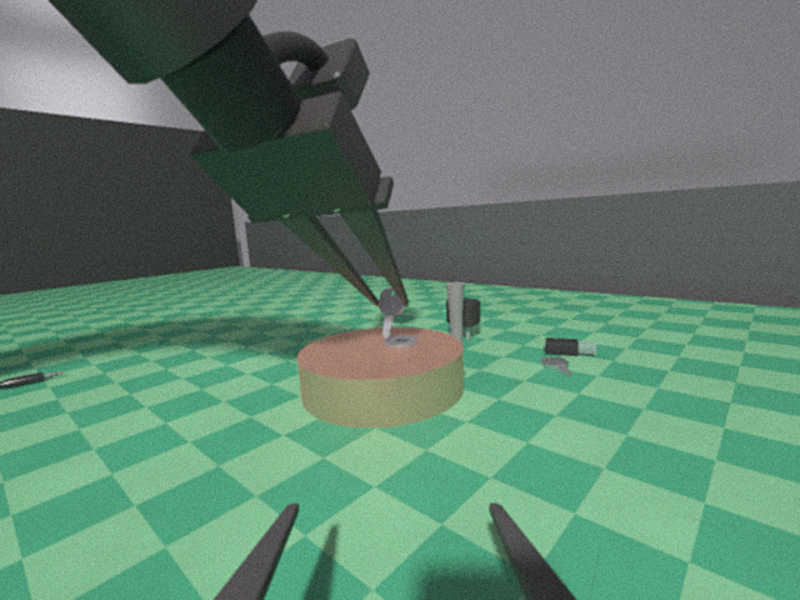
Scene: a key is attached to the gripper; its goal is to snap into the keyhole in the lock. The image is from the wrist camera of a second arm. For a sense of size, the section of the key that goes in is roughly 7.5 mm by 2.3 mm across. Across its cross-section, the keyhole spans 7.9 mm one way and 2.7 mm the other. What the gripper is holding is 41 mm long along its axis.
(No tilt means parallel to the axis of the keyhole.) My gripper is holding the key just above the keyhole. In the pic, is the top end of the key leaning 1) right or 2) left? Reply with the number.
1

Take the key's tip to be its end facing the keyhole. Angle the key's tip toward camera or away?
away

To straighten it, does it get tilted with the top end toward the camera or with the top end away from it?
Top toward

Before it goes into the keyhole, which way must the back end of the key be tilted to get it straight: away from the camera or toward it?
The back end must be tilted 18° toward the camera.

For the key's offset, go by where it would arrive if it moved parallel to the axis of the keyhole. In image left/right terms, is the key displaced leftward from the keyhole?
Yes

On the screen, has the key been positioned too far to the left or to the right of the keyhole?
It has been positioned too far to the left.

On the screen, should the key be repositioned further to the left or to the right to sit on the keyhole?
It should be repositioned further to the right.
